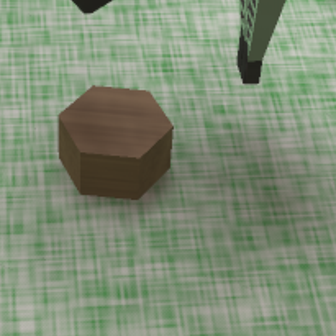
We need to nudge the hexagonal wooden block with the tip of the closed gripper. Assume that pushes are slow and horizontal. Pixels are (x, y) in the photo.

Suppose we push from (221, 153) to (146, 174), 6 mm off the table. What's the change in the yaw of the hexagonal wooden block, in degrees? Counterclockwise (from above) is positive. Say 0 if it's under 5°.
-19
